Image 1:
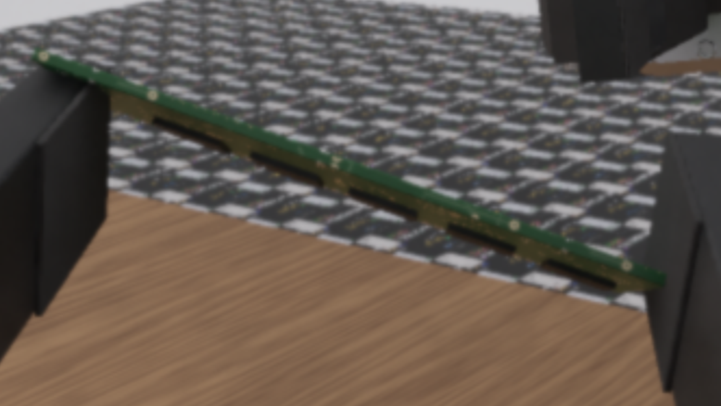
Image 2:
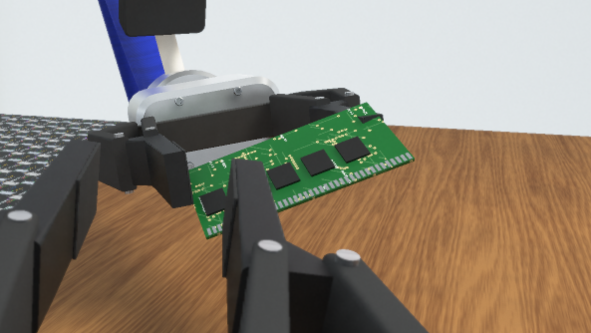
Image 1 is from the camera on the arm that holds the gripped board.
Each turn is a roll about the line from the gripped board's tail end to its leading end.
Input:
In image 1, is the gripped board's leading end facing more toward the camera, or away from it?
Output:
away

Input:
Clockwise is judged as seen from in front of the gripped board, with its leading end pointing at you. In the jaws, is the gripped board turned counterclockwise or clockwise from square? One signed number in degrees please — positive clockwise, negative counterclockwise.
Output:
-13.1
